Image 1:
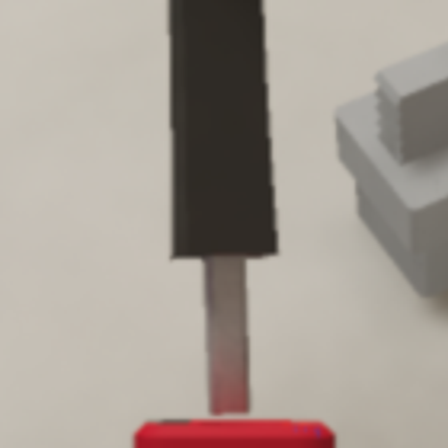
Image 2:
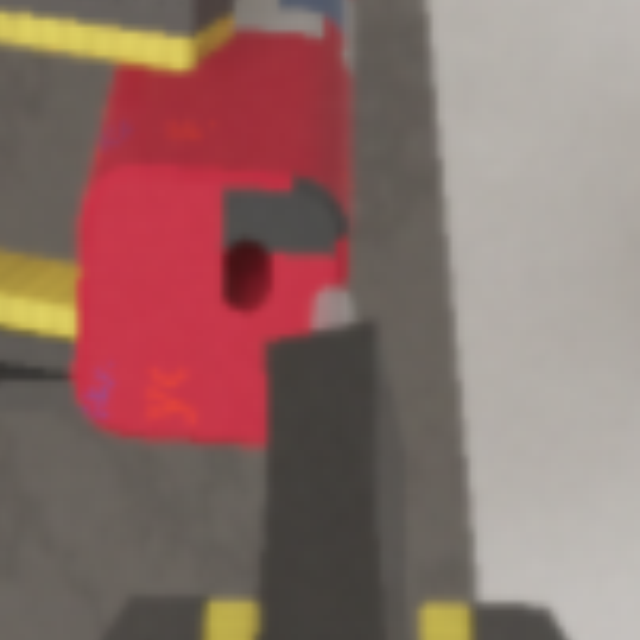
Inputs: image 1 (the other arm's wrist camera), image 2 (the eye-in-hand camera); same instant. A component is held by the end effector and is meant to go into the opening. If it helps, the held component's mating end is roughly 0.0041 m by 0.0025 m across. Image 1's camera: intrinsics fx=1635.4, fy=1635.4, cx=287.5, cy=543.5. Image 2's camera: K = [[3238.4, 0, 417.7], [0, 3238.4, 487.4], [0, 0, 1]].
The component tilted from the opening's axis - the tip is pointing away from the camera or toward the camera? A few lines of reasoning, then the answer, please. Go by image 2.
Tip at (335, 317)
30 mm back along its center line: (335, 507)
If it were straight, that would be at (331, 525)
The difference has a component of 17.7 px toward the camera
At about 17.85 px/mm, that's 17.7 / 17.85 = 1.0 mm
Its back end leans asin(1.0 / 30) = 2° that way, so its tip points away from the camera
Final answer: away

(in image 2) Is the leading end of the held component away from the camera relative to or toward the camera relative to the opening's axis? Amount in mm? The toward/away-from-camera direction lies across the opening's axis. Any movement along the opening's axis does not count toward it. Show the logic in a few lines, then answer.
Image 2: tip at (335, 317), opening at (246, 275)
Image 1: tip at (229, 414), opening at (206, 422)
Let g be the gap along the axis, d the offset away from image 2's camera, and s the offset to the right in image 2
s ≈ 5.4 mm
In image 2 it looks 1.9 mm out along the axis: 0.34 g + 0.94 d - 0.04 s = 1.9
In image 1 it looks 0.7 mm out along the axis: 1.0 g + 0.05 s = 0.7
Solving: g = 0.4 mm, d = 2.1 mm
Final answer: away, 2.1 mm

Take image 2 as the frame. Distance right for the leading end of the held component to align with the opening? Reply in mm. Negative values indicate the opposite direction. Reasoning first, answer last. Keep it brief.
Tip at (335, 317), opening at (246, 275)
Gap along the axis ≈ 0.5 mm
Pushed straight in, it lands at (335, 314)
Its miss has a component of 91.4 px right
Scale that way ≈ 16.79 px/mm
Offset = 91.4 / 16.79 = 5.4 mm
Final answer: -5.4
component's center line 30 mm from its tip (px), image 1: (218, 84)
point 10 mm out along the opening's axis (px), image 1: (206, 310)
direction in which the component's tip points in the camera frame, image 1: [0.03, 0.99, 0.12]
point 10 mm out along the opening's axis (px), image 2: (240, 336)
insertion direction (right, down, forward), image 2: [-0.02, -0.40, 0.92]
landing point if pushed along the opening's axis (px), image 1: (229, 419)
